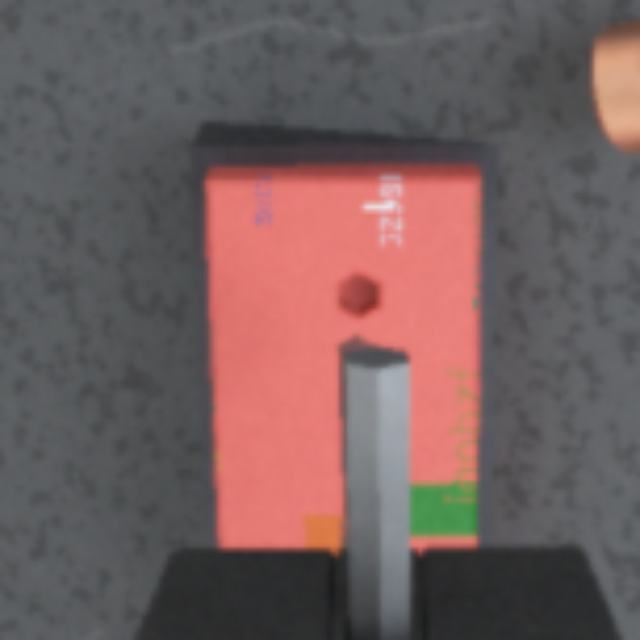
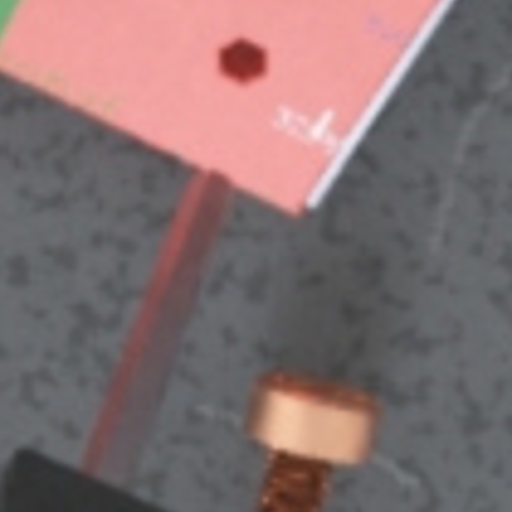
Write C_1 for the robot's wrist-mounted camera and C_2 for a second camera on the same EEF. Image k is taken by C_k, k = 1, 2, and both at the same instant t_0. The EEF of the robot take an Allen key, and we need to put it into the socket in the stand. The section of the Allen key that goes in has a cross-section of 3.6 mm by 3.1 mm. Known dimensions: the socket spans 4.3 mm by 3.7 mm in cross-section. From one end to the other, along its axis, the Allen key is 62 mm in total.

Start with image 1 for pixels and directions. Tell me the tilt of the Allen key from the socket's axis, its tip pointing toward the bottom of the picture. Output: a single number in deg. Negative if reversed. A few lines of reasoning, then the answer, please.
Tip at (356, 354)
30 mm back along its center line: (366, 501)
If it were straight, that would be at (352, 477)
The difference has a component of 23.7 px toward the bottom of the picture
At about 13.85 px/mm, that's 23.7 / 13.85 = 1.7 mm
Its tail end leans asin(1.7 / 30) = 3° that way, so its tip points toward the top of the picture
=> -3
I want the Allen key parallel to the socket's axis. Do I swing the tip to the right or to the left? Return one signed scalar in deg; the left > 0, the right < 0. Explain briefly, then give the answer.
Tip at (356, 354)
30 mm back along its center line: (366, 501)
If it were straight, that would be at (352, 477)
The difference has a component of 13.4 px to the right
At about 14.78 px/mm, that's 13.4 / 14.78 = 0.9 mm
Its tail end leans asin(0.9 / 30) = 2° that way, so its tip points to the left
=> -2
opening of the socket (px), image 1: (359, 296)
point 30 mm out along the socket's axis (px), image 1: (355, 392)
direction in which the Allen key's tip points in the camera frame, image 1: [-0.05, -0.48, 0.87]
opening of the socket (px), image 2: (242, 62)
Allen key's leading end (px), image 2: (213, 186)
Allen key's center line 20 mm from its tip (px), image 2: (156, 337)
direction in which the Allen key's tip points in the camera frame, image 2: [0.06, -0.65, 0.75]
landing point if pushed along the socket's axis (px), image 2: (244, 63)
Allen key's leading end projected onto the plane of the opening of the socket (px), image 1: (358, 293)
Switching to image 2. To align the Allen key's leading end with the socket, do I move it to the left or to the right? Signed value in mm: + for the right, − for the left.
-0.2
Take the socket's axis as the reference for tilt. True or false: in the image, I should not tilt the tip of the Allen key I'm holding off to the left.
False
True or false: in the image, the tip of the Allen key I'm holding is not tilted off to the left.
True
